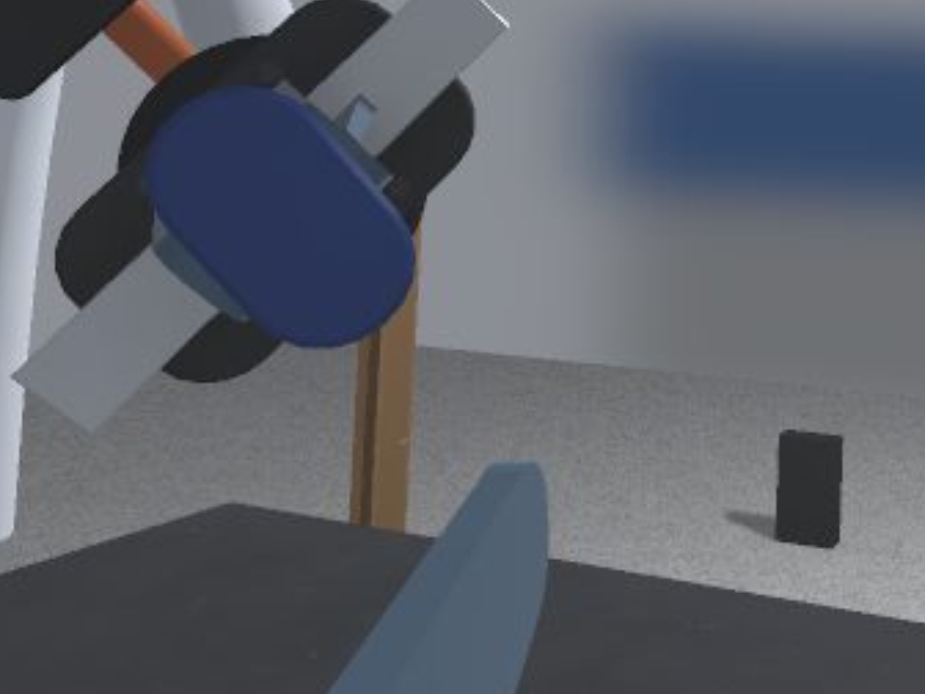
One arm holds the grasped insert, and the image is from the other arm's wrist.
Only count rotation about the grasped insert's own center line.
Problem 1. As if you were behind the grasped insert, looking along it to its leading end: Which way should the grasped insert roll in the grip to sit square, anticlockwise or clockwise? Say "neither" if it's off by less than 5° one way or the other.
clockwise
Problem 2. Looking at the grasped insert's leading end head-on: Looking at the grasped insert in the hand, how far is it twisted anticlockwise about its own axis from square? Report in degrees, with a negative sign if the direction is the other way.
-7
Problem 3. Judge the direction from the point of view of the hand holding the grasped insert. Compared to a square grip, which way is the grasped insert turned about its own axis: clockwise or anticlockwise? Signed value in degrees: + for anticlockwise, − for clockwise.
7
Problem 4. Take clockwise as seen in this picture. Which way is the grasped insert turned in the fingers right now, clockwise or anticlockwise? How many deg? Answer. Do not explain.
clockwise, 7°
